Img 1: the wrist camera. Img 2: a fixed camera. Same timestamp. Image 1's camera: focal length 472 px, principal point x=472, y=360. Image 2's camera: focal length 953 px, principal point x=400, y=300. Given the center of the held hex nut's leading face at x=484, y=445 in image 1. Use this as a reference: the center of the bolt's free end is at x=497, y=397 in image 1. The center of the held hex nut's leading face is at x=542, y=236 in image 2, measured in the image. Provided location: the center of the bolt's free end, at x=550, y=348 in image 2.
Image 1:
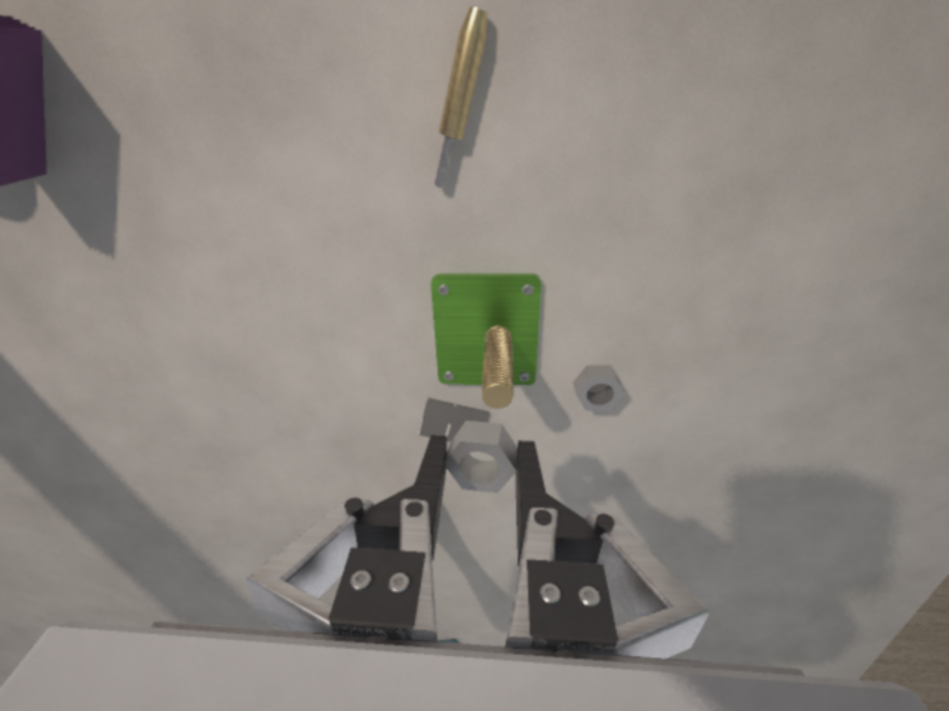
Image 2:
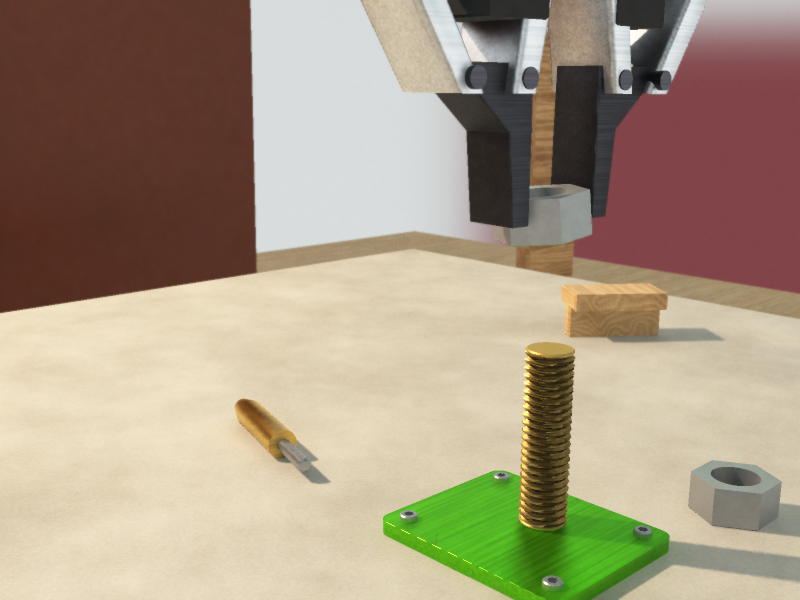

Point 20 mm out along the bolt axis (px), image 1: x=496, y=433
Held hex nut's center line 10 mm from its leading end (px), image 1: x=479, y=467
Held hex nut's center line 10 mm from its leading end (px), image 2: x=539, y=193
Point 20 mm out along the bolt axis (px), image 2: x=554, y=264
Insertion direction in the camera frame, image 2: [-0.01, 0.98, 0.22]
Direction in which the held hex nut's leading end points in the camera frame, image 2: [0.10, 0.96, 0.26]
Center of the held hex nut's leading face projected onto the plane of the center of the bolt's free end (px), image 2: x=537, y=350
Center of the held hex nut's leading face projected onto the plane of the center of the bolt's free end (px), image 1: x=486, y=395
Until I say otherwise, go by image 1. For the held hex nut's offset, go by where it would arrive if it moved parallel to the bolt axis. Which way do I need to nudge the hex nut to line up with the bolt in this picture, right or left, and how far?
Right, 3.9 mm
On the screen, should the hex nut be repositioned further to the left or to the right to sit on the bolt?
It should be repositioned further to the right.
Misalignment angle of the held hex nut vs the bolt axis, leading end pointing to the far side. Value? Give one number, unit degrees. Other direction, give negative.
3
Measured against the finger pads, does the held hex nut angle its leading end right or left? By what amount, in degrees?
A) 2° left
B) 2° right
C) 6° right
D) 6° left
C
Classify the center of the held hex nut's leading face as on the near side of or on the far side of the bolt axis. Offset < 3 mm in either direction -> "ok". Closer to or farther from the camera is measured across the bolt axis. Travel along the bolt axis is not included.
ok
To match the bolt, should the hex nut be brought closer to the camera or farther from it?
Farther
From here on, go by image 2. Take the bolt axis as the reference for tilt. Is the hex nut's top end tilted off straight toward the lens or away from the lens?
Toward the lens, 3 degrees.
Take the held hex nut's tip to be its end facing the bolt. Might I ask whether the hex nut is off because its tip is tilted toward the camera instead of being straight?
No
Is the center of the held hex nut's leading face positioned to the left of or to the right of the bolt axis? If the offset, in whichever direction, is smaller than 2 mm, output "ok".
Left
